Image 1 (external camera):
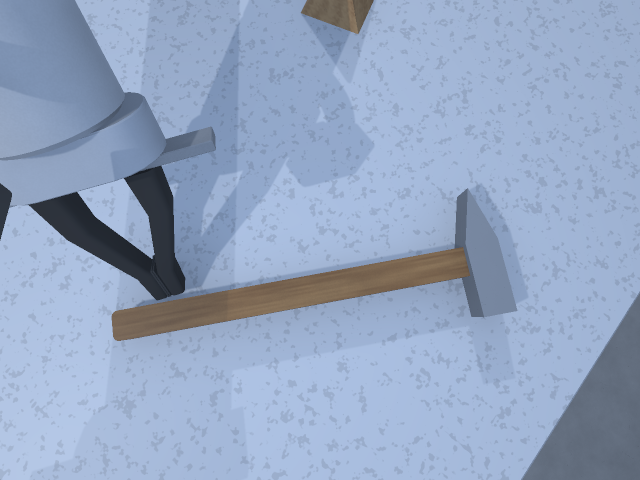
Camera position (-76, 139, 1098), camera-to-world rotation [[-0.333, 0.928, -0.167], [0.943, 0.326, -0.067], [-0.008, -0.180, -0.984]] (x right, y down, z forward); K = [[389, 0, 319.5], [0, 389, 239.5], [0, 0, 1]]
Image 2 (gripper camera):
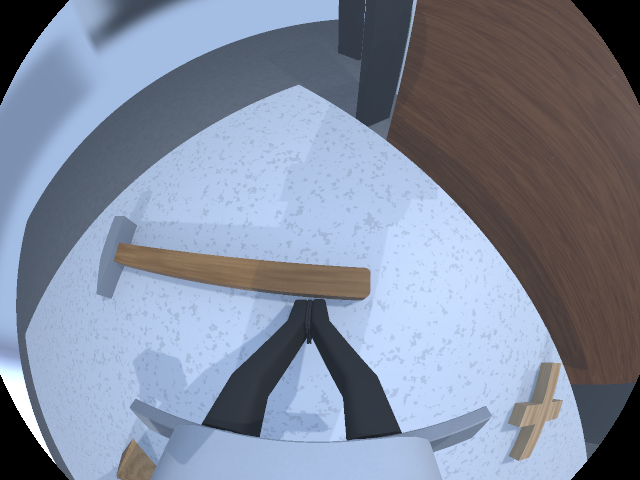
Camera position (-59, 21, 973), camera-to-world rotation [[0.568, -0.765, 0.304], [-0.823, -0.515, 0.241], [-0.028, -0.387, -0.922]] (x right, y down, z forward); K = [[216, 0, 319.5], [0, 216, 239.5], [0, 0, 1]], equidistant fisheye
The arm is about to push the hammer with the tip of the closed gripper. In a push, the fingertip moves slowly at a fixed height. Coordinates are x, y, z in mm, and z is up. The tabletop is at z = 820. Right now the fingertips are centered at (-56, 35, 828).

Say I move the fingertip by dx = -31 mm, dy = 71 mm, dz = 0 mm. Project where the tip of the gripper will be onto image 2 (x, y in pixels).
(210, 284)

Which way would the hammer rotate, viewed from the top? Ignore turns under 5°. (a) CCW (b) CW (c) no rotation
c

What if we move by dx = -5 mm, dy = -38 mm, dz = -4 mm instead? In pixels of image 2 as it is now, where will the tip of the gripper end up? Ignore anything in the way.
(354, 346)

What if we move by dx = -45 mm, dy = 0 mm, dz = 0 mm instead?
(271, 362)
